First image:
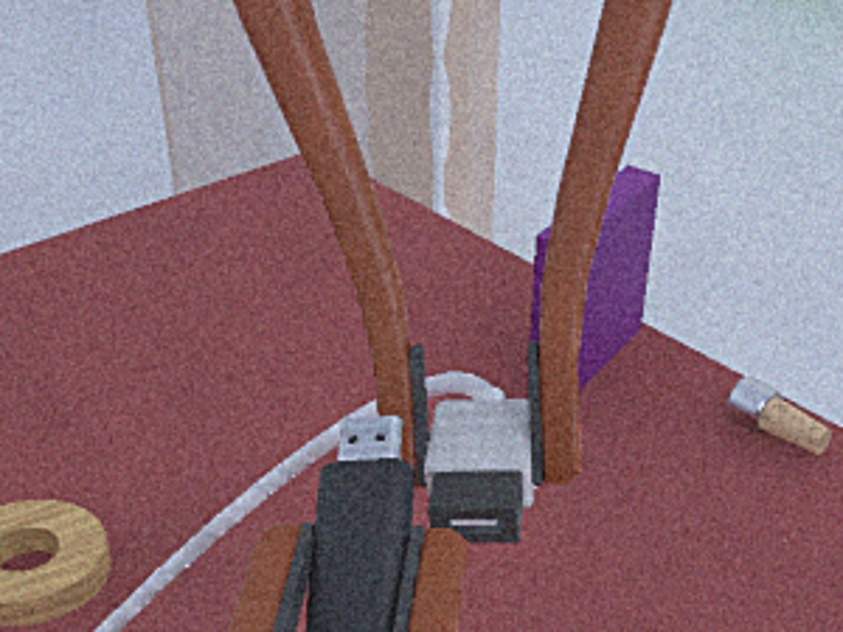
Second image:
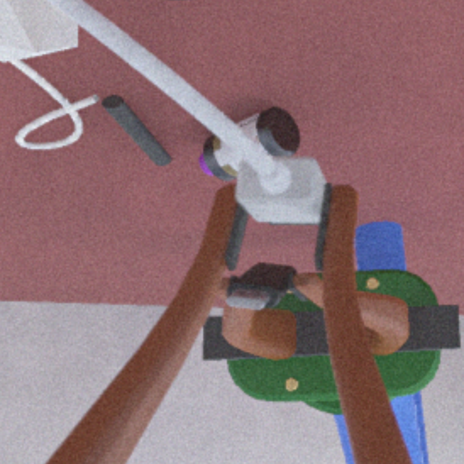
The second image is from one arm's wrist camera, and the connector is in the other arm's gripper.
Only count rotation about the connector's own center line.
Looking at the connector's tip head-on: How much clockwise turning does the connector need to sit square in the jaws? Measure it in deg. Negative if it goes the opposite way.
-9
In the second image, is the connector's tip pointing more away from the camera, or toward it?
Toward
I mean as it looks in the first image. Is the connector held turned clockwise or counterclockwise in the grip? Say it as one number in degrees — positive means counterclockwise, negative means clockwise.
9
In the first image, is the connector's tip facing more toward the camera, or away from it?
Away
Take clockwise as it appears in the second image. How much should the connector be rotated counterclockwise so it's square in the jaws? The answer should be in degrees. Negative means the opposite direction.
9
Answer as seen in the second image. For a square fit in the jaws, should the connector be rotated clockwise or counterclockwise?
Counterclockwise
